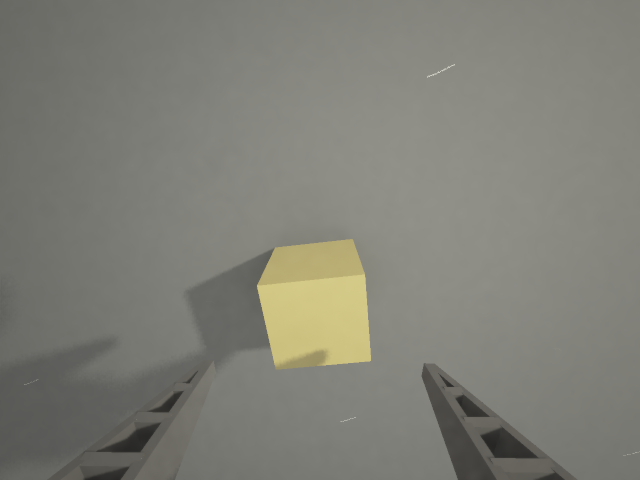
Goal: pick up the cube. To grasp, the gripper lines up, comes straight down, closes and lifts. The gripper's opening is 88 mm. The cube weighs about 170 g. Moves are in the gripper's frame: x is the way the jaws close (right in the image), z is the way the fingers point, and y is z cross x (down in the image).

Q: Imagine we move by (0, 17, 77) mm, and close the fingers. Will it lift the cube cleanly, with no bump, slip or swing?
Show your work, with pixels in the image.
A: Open fingertips: (258, 301) and (379, 303)
Their height above the table: 15 mm
Way in: clear.
The fingers overlap it by 42 mm from their tips.
Width at the pads: 59 mm
Once gripped, the pads press on it about 5° from head-on.
Weight: about 170 g
Center of mass: (317, 298), 12 mm horizontally from the middle of where it's gripped
The pads can hold that.
Answer: Yes
